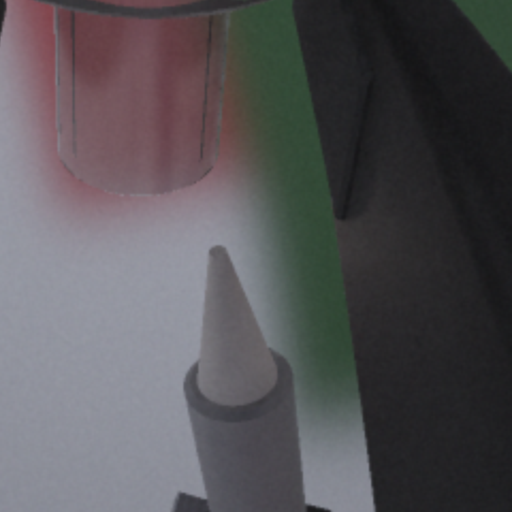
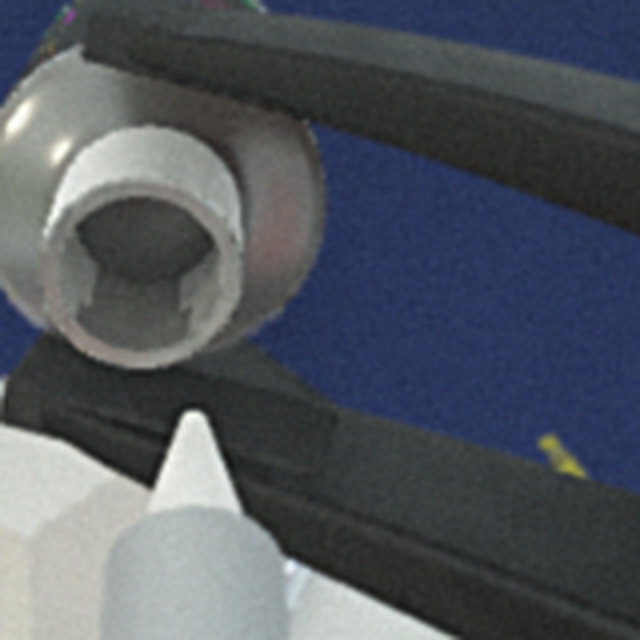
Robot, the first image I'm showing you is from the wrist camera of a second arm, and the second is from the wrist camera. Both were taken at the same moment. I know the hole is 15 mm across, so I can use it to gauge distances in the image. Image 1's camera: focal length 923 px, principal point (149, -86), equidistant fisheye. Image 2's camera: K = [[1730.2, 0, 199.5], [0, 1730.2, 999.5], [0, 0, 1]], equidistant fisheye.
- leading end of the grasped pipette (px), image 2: (193, 421)
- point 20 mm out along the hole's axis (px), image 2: (131, 344)
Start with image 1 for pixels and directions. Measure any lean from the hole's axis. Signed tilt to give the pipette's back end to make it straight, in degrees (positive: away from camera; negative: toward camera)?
+2.6°
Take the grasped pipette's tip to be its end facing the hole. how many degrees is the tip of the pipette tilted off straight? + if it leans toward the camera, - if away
-2.6°
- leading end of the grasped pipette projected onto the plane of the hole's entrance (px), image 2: (194, 385)
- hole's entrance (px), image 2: (140, 274)
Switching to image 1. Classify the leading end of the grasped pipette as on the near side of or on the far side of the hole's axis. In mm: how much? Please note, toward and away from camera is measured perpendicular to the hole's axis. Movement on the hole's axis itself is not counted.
6.8 mm to the near side
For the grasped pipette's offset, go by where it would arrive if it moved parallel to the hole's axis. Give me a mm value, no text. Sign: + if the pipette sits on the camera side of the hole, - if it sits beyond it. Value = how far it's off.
6.8
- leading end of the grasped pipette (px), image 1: (217, 251)
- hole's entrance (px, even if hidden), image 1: (138, 148)
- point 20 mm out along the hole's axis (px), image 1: (134, 271)
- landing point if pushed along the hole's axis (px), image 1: (223, 189)
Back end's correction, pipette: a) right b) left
b
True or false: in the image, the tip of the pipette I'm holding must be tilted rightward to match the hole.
True
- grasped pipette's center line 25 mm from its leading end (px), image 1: (239, 391)
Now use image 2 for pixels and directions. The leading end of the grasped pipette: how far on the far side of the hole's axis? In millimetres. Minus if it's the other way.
+10.6
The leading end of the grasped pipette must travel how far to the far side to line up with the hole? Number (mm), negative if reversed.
-10.6
